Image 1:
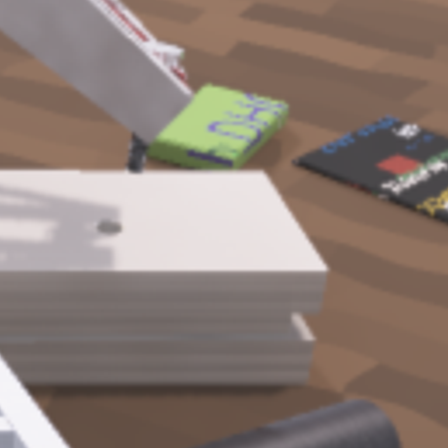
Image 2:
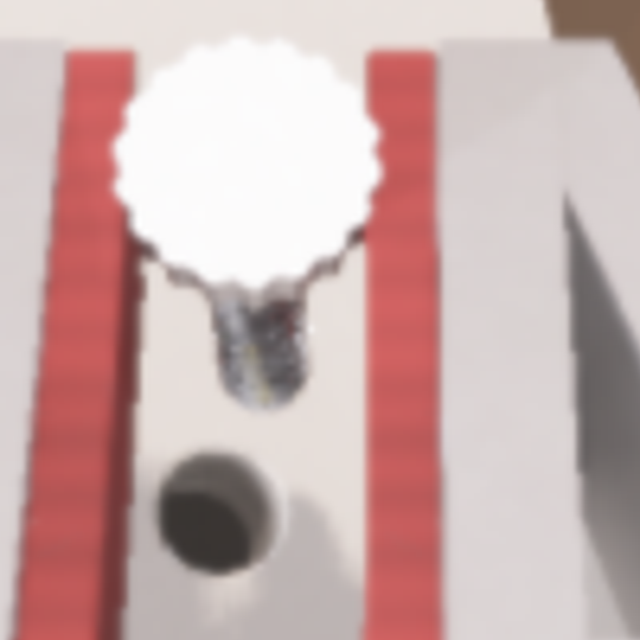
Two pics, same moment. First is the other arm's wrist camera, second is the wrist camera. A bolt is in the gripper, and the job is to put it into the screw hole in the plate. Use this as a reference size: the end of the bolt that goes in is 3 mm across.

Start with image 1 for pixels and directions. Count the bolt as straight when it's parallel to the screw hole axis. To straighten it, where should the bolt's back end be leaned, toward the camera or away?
It should be leaned toward the camera.
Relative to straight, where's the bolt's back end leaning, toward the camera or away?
It's leaning away from the camera.
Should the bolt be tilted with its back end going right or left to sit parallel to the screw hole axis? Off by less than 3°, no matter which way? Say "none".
Left
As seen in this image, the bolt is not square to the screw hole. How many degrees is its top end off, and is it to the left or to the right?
4.2 degrees, to the right
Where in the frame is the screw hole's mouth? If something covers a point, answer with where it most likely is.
(109, 227)
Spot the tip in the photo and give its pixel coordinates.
(133, 171)
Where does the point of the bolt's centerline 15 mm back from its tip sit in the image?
(153, 76)
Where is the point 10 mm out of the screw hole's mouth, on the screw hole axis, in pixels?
(116, 168)
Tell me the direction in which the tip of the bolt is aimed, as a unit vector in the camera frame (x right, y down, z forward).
[-0.15, 0.93, 0.32]
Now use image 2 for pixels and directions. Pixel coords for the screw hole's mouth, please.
(220, 511)
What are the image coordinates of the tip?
(263, 369)
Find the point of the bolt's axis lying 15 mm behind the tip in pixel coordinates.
(251, 213)
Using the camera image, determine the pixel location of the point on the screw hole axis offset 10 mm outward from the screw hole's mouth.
(264, 452)
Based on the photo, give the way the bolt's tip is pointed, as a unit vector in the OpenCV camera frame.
[0.00, 0.36, 0.93]
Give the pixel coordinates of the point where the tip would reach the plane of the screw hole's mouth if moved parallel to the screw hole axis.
(221, 431)
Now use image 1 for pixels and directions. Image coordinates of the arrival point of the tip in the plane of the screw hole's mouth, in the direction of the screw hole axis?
(126, 229)
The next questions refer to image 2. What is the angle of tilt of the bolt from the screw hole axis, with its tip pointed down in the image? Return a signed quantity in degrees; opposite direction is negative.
+4.9
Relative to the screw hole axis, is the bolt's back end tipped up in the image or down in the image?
Up
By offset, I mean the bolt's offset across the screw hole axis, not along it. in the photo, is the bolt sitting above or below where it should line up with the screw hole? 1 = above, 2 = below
1
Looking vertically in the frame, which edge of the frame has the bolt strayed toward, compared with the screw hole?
The top edge
